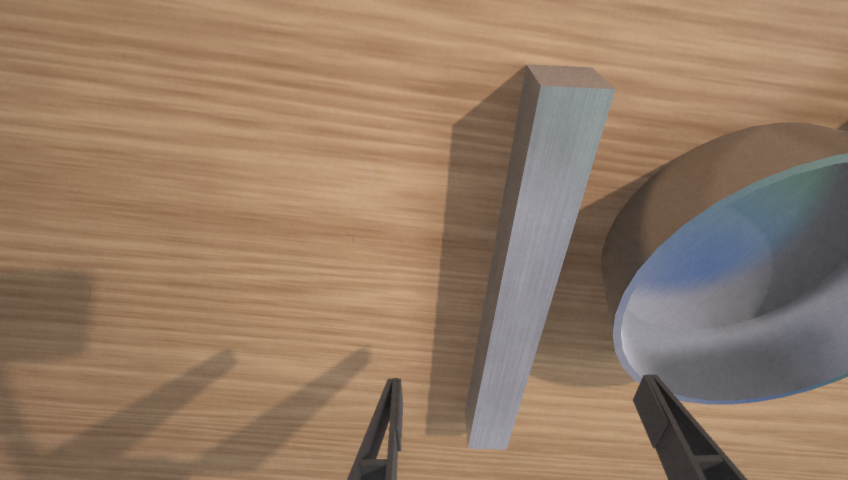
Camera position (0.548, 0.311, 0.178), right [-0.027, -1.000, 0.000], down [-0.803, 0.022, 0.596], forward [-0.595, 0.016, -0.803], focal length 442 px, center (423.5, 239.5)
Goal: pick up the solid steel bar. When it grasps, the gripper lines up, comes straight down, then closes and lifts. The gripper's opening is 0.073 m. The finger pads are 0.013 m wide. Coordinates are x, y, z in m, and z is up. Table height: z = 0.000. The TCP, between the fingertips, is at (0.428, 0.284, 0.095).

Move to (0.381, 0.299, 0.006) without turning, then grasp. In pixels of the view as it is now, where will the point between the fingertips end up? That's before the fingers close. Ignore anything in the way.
(453, 299)

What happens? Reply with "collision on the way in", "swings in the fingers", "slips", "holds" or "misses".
collision on the way in

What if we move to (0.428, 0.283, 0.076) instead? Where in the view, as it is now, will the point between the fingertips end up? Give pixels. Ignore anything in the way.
(514, 341)

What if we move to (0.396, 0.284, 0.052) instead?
(494, 347)
